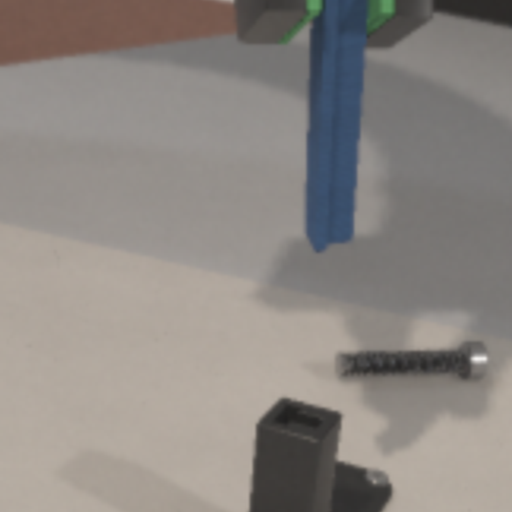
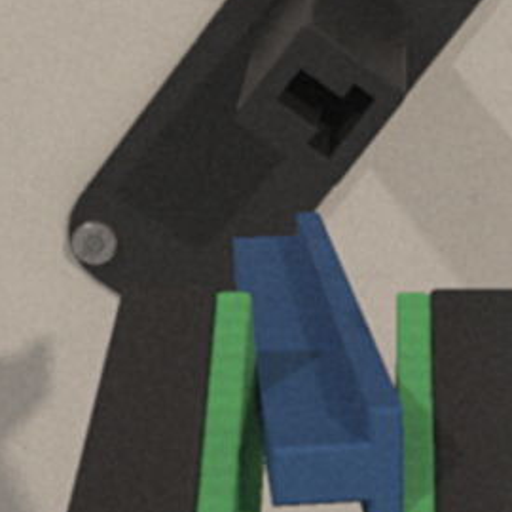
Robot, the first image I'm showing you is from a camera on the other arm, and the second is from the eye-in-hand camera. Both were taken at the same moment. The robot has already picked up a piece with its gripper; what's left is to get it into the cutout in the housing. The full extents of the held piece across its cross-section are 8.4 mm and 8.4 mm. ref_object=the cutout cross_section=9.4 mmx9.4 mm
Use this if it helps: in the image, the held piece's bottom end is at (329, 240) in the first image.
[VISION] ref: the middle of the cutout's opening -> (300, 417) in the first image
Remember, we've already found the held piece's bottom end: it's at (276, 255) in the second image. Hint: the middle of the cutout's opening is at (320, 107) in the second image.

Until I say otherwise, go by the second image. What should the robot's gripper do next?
Swing the piece's rear end 6° to the left and 11° further from the camera, pivoting on its leading end. Roll it 37° clockwise, as seen from its rear end. Shift the piece 2.4 mm to the right and 2.9 mm nearer to the camera. Then guide it straight in.

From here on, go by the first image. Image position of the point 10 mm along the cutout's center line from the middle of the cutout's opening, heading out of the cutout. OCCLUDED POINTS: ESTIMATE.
(305, 376)

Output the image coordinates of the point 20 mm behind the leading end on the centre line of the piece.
(334, 145)

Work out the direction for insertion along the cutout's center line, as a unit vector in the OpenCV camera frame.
[-0.08, 0.83, 0.55]

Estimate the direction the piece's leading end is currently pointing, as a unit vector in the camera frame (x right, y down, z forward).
[0.00, 0.70, 0.71]

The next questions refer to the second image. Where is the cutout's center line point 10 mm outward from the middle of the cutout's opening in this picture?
(317, 135)

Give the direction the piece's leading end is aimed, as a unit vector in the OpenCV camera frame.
[-0.12, -0.14, 0.98]

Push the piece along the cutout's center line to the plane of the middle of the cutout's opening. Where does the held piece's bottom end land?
(296, 128)

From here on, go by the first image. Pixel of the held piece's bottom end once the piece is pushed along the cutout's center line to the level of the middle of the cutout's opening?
(309, 411)

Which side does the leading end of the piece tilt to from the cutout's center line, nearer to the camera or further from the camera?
further

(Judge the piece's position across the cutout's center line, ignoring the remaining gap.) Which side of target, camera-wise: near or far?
Far.

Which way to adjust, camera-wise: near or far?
Near.
